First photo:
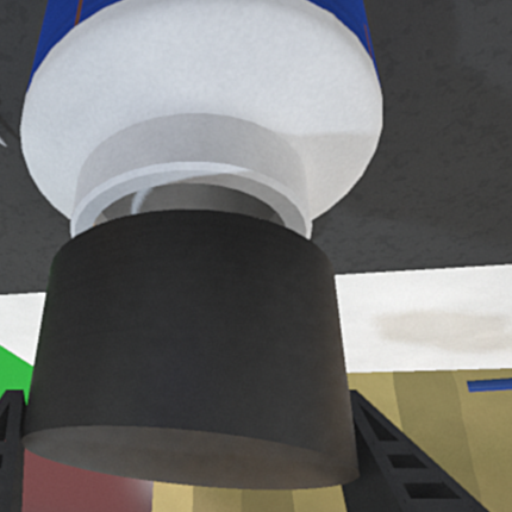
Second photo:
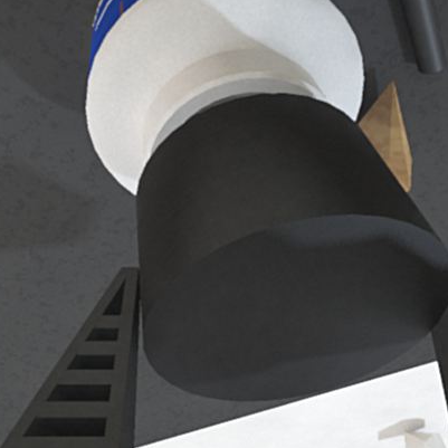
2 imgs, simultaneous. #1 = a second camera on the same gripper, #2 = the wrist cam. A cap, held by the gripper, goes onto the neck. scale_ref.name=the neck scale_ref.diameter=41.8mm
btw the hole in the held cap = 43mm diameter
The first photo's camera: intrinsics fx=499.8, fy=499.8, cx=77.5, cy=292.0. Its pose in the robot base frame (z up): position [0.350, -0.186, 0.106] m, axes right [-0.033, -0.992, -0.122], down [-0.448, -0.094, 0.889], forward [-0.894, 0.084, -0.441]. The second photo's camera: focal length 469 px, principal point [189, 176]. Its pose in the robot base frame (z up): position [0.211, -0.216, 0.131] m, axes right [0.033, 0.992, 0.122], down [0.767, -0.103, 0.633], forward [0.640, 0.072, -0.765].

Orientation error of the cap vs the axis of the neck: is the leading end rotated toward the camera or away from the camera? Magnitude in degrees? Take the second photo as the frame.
0°
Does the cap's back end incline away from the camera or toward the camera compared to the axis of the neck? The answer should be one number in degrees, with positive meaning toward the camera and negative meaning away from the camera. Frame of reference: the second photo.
0
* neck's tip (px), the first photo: [184, 244]
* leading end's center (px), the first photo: [183, 289]
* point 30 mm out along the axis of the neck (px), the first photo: [179, 409]
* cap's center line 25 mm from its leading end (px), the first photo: [179, 438]
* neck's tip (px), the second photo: [244, 164]
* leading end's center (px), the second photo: [254, 196]
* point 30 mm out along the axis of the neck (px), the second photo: [284, 279]
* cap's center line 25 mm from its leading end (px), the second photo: [292, 305]
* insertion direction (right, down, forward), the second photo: [-0.12, -0.63, 0.76]
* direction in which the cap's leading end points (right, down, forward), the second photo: [-0.12, -0.64, 0.76]
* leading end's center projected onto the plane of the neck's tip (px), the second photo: [244, 166]
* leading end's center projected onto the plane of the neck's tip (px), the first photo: [185, 242]
